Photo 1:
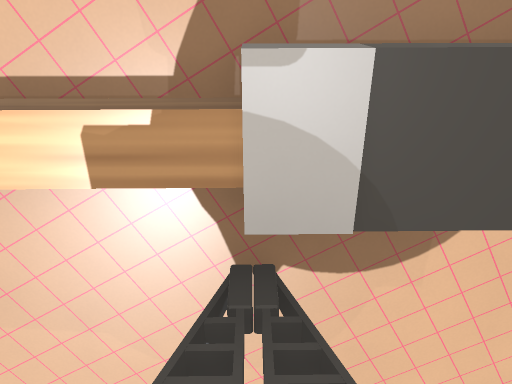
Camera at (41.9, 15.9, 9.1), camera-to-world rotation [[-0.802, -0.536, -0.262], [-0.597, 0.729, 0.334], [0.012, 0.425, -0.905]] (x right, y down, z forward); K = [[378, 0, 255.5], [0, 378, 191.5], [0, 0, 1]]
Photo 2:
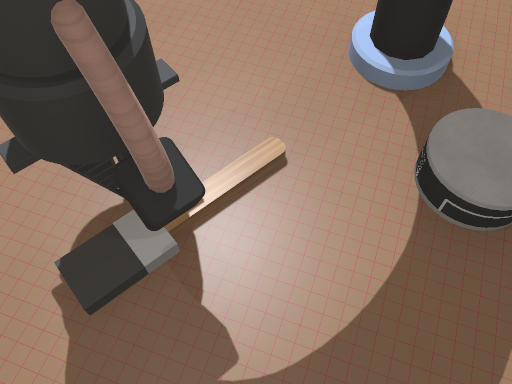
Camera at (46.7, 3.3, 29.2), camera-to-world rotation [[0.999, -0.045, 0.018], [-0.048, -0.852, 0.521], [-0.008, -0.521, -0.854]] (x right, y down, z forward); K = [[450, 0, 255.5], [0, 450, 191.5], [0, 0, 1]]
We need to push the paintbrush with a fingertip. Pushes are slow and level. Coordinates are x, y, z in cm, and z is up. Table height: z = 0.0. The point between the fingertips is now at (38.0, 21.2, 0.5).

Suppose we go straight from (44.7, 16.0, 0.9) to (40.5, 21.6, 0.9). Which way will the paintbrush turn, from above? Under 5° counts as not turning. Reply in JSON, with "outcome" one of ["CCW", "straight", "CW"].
{"outcome": "CCW"}
